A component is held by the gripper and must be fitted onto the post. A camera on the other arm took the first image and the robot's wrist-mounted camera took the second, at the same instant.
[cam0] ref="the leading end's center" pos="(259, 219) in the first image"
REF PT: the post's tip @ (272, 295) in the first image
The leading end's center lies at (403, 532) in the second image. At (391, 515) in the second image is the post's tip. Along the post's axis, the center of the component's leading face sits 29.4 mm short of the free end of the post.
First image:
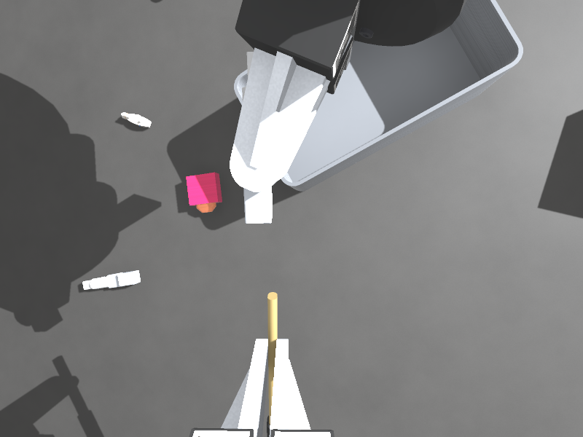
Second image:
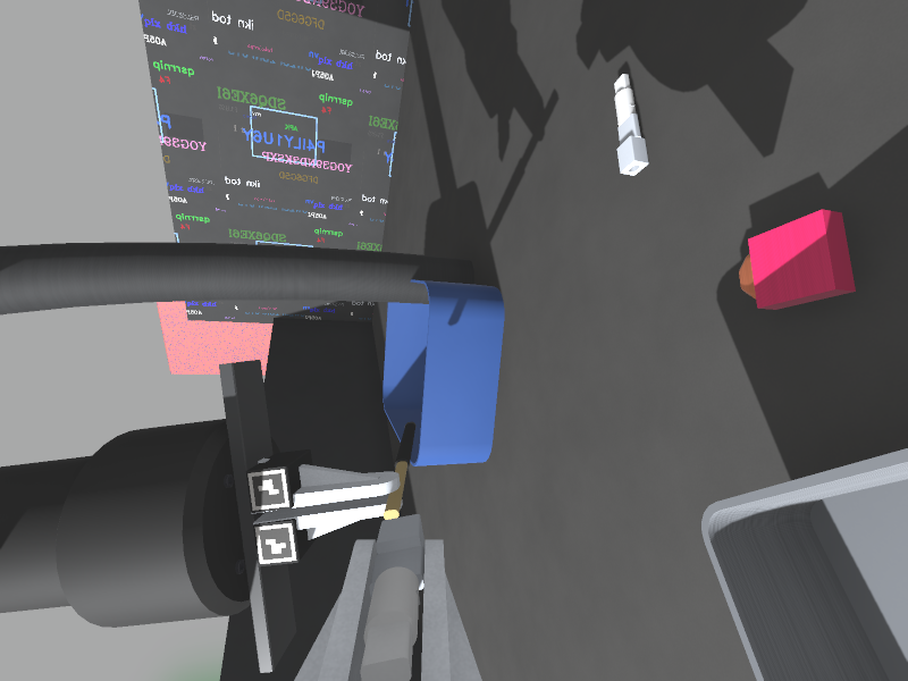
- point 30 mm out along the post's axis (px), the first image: (272, 223)
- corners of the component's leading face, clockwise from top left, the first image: (248, 215), (272, 215), (271, 223), (244, 223)
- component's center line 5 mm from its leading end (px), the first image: (259, 206)
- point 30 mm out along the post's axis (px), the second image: (382, 555)
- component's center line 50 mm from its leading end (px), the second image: (389, 645)
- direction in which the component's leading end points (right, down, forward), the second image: [-0.06, 0.01, 1.00]
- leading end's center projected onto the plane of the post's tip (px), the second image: (408, 497)
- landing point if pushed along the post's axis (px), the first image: (260, 286)

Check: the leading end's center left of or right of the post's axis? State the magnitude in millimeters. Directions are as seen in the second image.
right, 5.0 mm

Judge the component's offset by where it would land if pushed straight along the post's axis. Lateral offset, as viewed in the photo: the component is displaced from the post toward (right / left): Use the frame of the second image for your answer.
Right

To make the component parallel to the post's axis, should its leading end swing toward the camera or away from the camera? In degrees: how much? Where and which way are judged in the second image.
toward, 1°

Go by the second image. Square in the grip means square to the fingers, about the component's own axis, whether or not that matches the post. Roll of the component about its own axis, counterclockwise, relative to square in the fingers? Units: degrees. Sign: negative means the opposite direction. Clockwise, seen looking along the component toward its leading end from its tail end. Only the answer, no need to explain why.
+11

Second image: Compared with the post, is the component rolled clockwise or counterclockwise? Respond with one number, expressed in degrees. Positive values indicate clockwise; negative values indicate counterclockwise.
-2

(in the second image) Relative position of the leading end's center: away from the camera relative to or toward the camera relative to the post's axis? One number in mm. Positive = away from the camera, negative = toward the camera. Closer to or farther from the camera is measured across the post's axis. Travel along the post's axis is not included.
-7.2

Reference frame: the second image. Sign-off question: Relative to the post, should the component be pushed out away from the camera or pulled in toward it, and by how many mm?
Out away from the camera, 7.2 mm
